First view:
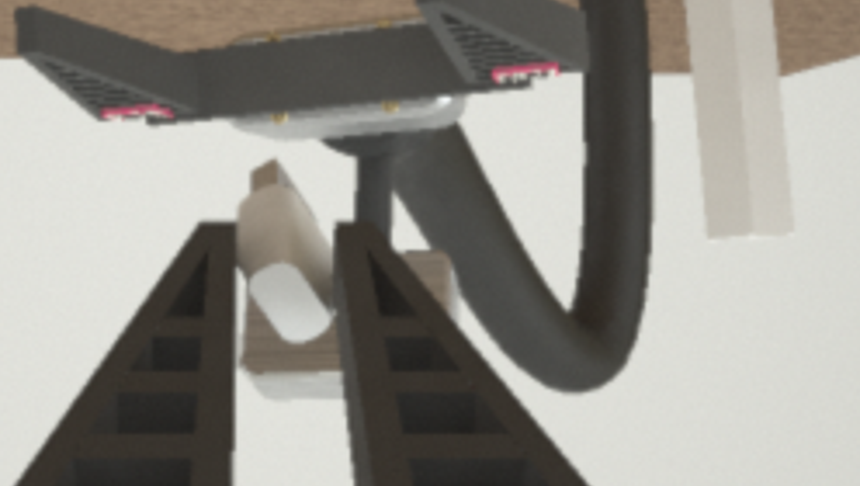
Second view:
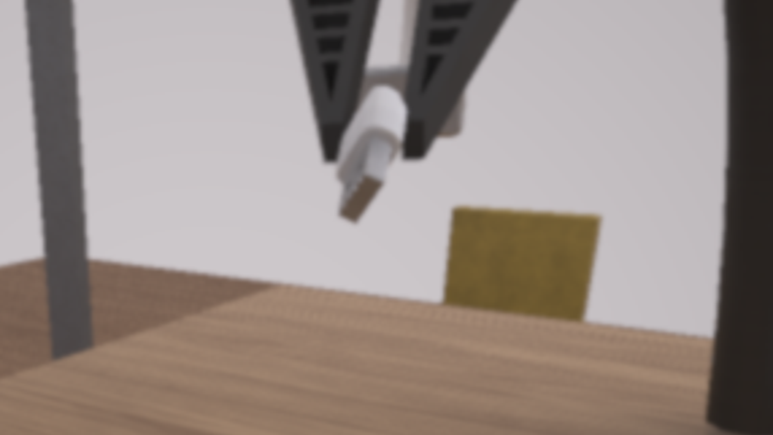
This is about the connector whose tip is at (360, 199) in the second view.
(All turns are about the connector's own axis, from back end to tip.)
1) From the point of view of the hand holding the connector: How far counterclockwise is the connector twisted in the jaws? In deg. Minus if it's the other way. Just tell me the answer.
32

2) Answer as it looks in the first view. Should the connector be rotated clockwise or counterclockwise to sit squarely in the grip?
clockwise
